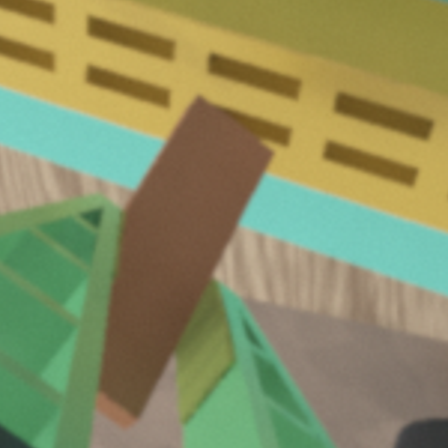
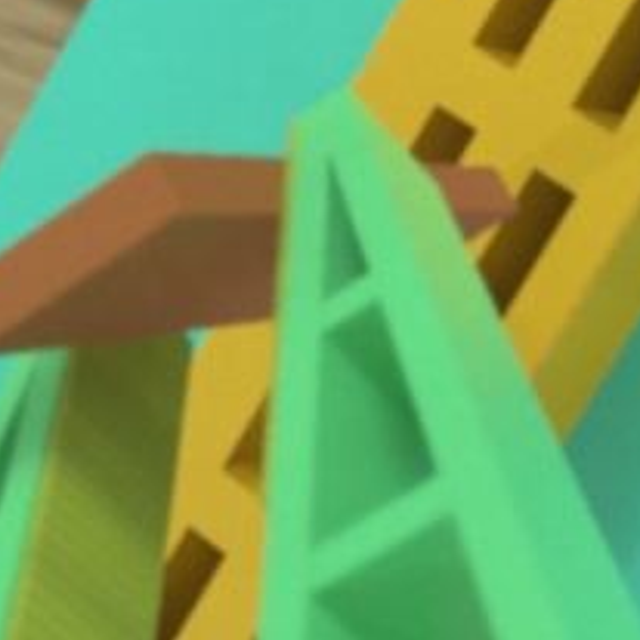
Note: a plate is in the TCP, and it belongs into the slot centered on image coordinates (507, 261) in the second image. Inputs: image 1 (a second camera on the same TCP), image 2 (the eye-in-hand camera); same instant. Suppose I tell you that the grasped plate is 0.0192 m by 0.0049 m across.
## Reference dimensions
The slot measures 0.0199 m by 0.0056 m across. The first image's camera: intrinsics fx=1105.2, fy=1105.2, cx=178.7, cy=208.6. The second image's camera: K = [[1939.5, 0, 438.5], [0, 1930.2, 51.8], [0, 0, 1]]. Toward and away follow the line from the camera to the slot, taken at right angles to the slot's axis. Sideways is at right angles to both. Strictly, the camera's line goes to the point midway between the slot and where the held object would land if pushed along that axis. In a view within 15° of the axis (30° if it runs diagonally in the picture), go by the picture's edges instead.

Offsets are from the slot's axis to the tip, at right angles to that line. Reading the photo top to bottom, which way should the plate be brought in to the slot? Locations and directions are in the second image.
Toward the bottom
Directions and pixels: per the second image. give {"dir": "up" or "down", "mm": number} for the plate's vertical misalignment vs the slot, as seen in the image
{"dir": "up", "mm": 2.9}
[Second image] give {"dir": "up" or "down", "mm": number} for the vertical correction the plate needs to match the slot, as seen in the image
{"dir": "down", "mm": 2.9}
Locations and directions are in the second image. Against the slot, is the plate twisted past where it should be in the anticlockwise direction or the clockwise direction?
clockwise
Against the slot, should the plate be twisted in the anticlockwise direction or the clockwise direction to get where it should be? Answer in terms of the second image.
anticlockwise
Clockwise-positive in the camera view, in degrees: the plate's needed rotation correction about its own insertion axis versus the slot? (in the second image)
-27°
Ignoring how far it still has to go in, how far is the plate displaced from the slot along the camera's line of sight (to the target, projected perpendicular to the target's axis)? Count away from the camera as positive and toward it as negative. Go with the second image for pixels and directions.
+3.9 mm
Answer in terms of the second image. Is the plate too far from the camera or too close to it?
Too far from the camera, by 3.9 mm.
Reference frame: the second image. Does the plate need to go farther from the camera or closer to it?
Closer to the camera, by 3.9 mm.
